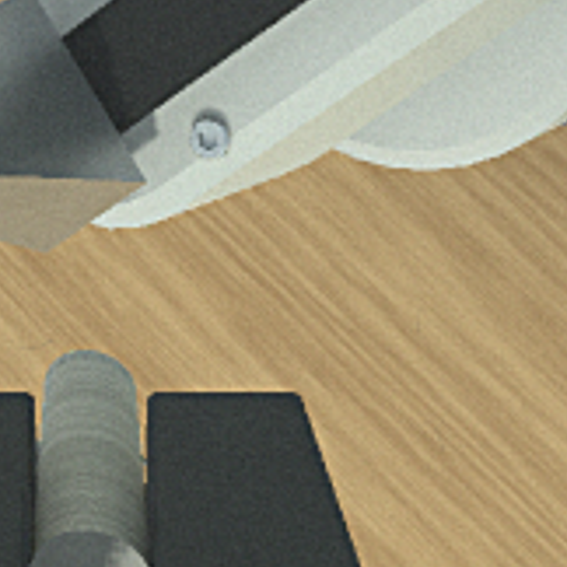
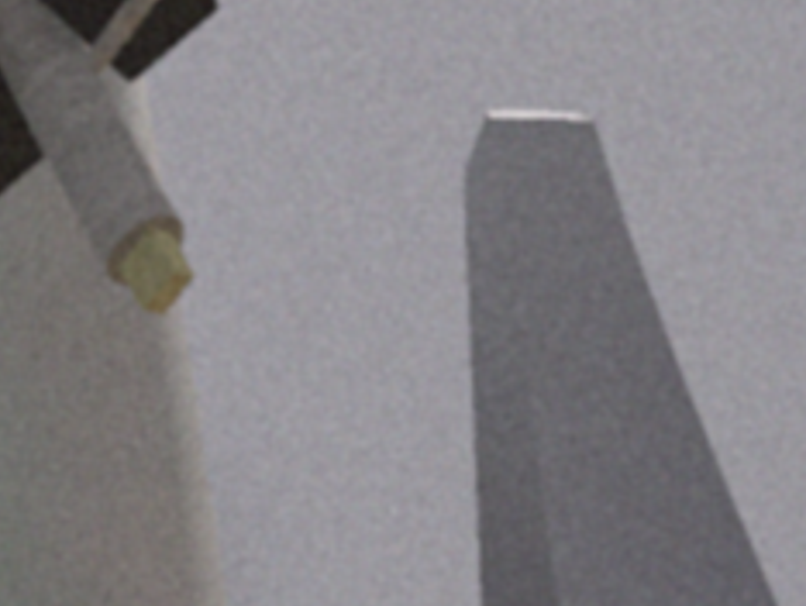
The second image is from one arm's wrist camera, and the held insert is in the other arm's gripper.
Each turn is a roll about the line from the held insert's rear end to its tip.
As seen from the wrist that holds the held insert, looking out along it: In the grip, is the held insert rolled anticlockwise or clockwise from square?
Clockwise

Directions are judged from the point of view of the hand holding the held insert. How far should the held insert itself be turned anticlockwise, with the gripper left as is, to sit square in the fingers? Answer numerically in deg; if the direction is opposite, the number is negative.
16

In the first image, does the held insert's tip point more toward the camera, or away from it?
Away

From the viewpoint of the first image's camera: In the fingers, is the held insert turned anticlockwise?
No

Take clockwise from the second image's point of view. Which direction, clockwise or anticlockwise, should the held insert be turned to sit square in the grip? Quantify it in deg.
Clockwise, 16°

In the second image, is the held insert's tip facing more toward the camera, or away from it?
Toward
